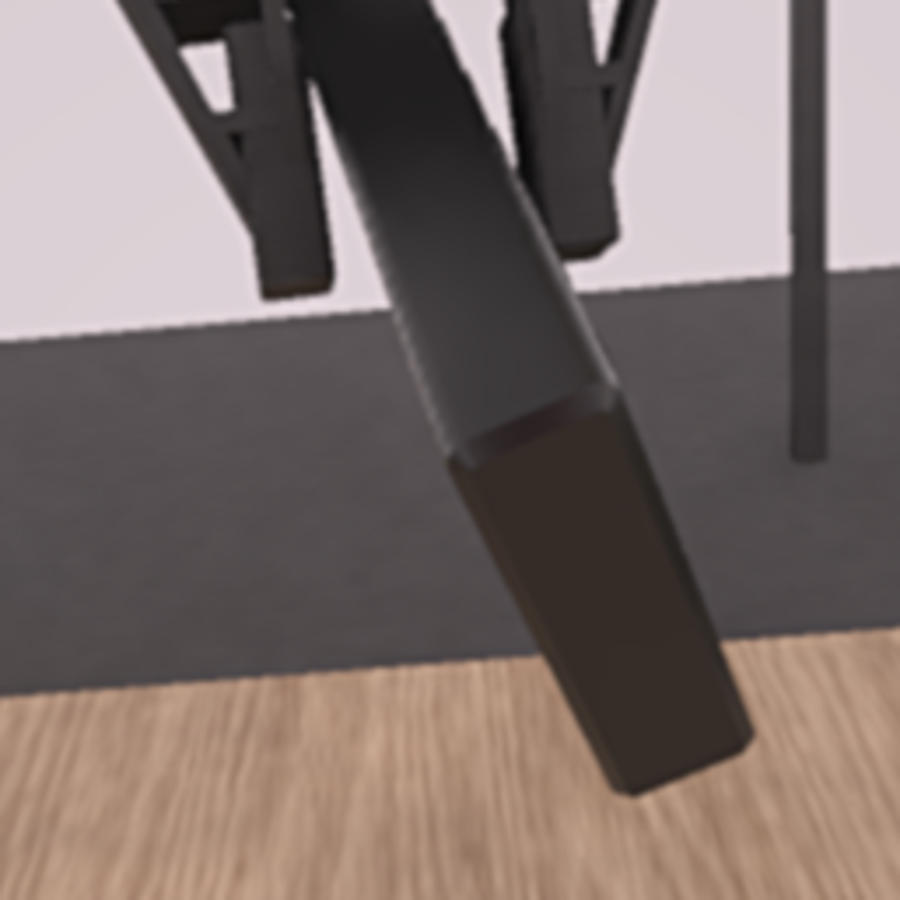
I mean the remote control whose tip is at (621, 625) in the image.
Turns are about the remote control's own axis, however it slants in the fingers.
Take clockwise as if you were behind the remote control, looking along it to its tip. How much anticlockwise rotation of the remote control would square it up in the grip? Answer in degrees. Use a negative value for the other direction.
18

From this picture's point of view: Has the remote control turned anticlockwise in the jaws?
Yes

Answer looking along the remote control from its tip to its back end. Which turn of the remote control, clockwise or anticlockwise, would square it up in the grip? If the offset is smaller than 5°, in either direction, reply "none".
Clockwise
